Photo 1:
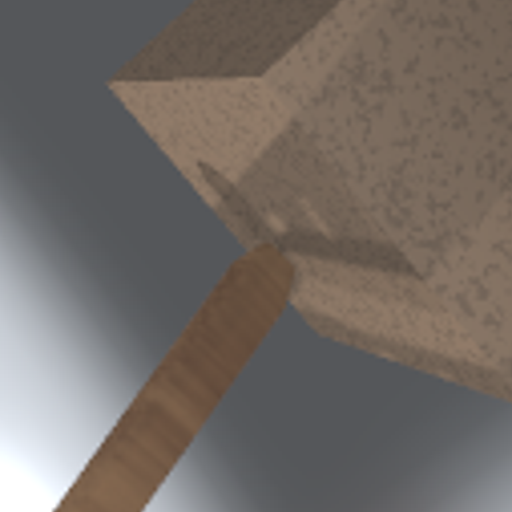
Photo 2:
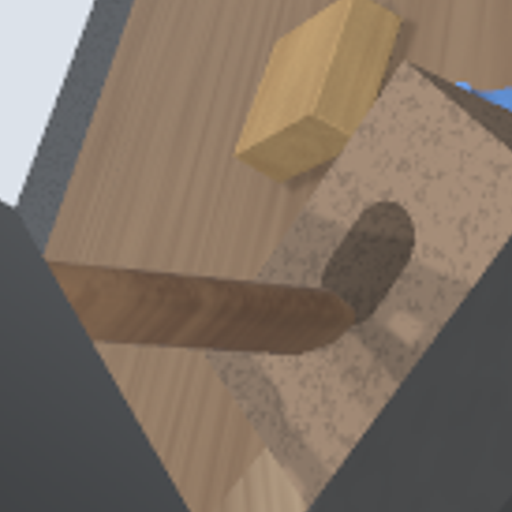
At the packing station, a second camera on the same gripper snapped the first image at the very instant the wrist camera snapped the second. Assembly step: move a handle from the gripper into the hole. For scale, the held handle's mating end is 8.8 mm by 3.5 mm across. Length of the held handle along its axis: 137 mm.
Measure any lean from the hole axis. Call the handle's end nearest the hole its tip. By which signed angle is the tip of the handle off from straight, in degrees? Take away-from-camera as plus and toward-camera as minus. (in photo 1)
+2°

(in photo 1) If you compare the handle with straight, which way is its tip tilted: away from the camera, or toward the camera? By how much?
Away from the camera, 2 degrees

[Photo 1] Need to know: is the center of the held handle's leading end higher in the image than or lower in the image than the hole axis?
lower

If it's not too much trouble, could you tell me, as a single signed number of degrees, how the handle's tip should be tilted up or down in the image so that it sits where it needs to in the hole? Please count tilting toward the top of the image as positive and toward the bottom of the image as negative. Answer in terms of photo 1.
-10°

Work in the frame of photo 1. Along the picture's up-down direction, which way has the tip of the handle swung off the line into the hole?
Upward

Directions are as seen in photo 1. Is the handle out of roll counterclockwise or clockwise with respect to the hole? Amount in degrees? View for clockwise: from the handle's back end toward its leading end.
17° clockwise
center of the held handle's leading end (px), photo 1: (279, 256)
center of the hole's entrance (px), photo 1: (240, 208)
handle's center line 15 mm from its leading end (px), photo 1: (201, 366)
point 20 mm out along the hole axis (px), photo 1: (110, 334)
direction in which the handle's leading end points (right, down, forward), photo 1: [0.58, -0.77, 0.26]
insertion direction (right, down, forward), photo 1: [0.71, -0.67, 0.22]
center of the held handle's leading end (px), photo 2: (338, 324)
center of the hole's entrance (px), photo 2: (366, 263)
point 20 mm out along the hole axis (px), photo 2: (224, 210)
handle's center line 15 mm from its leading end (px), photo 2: (227, 315)
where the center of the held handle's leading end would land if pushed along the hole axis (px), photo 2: (342, 326)
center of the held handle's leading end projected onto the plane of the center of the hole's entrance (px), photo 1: (283, 252)

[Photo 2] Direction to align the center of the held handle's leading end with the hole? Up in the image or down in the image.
up

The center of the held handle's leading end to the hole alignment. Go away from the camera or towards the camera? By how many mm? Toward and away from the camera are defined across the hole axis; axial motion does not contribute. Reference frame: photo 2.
0.6 mm towards

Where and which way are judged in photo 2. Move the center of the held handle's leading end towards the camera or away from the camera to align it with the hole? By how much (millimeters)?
0.6 mm towards
